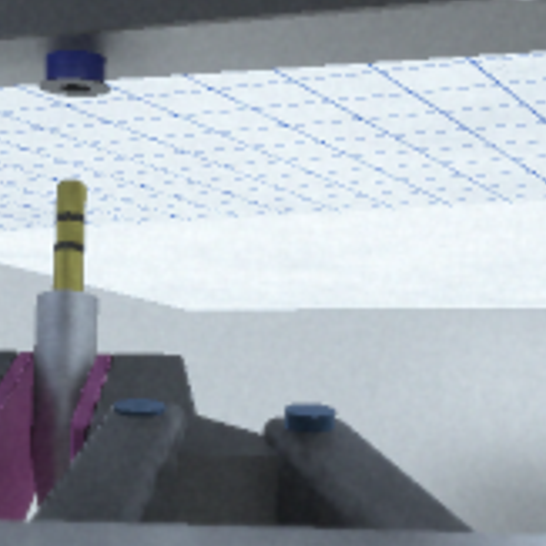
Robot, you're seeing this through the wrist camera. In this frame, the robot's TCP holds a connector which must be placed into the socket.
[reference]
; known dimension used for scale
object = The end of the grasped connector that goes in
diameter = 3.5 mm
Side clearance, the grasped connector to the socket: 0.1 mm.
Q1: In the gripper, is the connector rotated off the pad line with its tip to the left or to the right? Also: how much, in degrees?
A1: 0°

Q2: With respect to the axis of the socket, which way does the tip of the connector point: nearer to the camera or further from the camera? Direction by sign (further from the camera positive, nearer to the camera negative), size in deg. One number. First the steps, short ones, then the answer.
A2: If it were straight, the connector would be seen about 80° from end-on
It's seen about 70° from end-on
Its back end leans 80 - 70 = 10° nearer to the camera, so its tip points further from the camera
Answer: 10

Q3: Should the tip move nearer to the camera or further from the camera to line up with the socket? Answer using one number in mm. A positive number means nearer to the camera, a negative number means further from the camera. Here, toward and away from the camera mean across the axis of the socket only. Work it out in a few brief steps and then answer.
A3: Tip at (71, 182), socket at (75, 87)
Gap along the axis ≈ 11.2 mm
Pushed straight in, it lands at (74, 85)
Its miss has a component of 2.7 px nearer to the camera
Scale that way ≈ 2.1 px/mm
Offset = 2.7 / 2.1 = 1.3 mm
Answer: -1.3

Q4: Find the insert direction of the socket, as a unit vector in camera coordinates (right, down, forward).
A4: [0.03, -1.00, -0.02]

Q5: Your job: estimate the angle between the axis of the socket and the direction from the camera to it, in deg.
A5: 76

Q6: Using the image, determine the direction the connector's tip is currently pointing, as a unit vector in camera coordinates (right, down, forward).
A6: [0.02, -0.99, 0.16]

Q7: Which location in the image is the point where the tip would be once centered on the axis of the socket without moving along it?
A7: (72, 184)
